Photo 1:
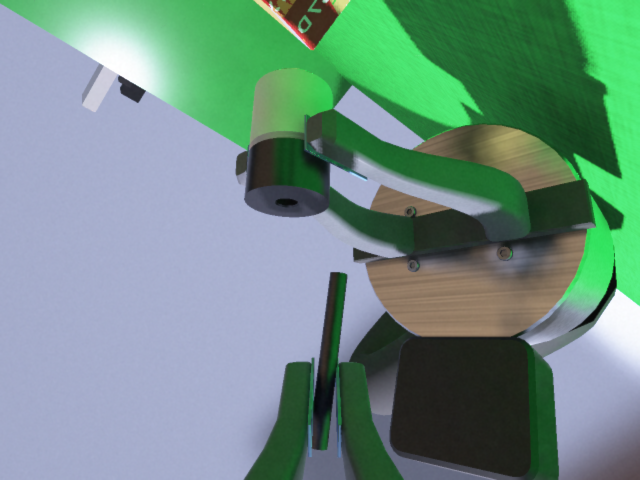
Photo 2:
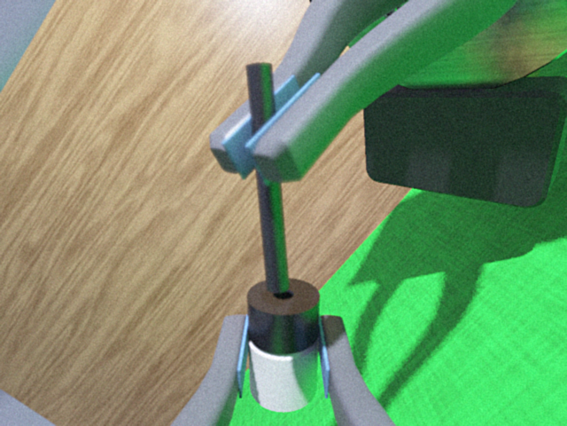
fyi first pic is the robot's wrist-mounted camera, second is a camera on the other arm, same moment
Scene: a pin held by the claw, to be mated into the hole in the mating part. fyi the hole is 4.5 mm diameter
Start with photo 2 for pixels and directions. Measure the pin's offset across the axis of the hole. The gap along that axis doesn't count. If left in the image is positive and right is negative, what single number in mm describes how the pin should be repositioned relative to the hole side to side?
-1 mm
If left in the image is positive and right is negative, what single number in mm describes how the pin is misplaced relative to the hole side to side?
+1 mm
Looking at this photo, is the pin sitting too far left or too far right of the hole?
It's sitting too far left.
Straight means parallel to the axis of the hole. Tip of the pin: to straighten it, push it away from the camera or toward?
Away
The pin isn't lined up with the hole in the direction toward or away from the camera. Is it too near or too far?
Too near
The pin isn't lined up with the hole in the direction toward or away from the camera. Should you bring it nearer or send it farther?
Farther
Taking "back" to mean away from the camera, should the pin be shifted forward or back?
back
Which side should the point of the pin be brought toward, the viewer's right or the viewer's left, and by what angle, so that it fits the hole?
The viewer's left, 4°
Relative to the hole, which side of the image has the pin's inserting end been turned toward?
Right
